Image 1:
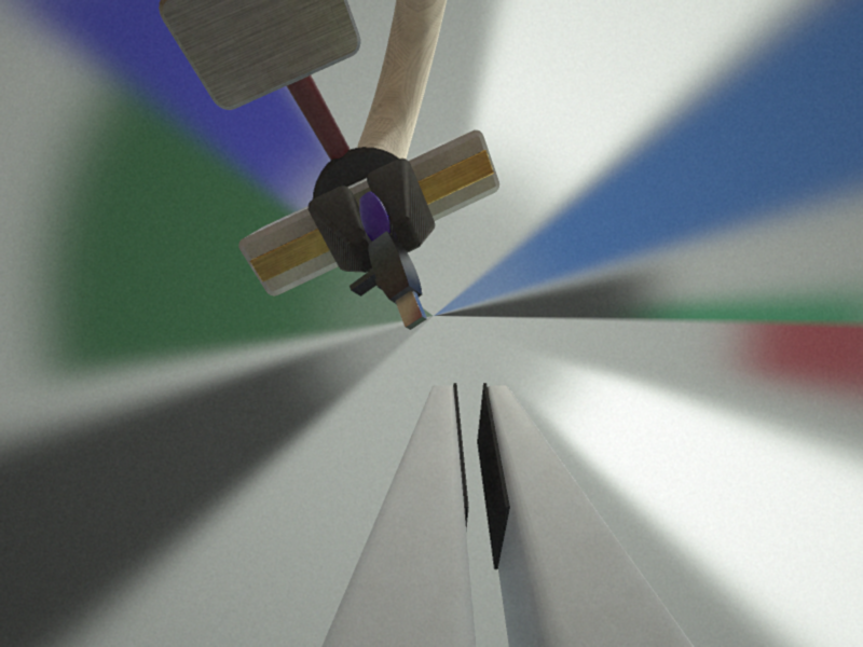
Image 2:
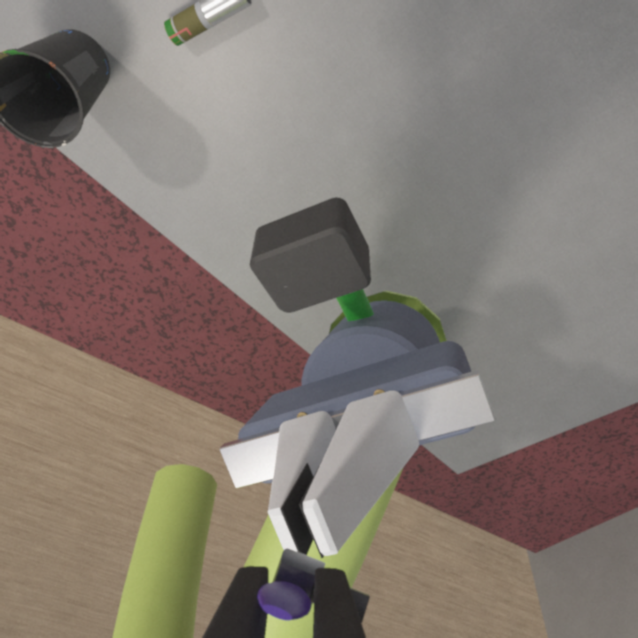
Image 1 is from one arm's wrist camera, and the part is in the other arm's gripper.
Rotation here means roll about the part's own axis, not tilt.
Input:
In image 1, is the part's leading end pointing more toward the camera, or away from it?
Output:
toward

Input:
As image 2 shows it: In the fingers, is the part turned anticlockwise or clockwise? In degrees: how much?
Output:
clockwise, 18°

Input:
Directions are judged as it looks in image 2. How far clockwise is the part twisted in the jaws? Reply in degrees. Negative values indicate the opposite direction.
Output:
18
